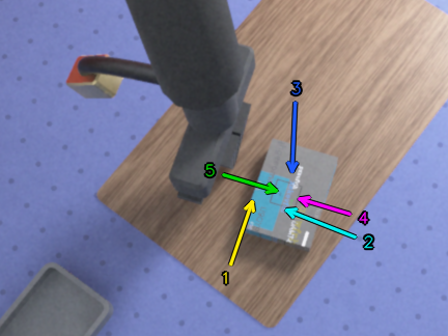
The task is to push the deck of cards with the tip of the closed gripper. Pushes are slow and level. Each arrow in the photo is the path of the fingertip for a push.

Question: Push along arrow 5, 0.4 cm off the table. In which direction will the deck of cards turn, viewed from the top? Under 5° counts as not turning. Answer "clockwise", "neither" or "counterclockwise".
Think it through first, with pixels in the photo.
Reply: The push goes from (223, 174) to (275, 190).
In the photo, it goes mostly right.
The center of mass is at (290, 194).
The push's line passes through the center of mass.
Pushing right, through the center of mass, slides it with almost no turn.
Answer: neither
